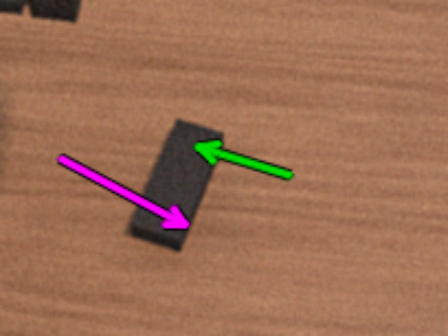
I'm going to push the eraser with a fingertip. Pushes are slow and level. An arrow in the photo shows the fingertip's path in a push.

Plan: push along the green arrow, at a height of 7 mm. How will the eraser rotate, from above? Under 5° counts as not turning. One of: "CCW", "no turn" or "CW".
CCW
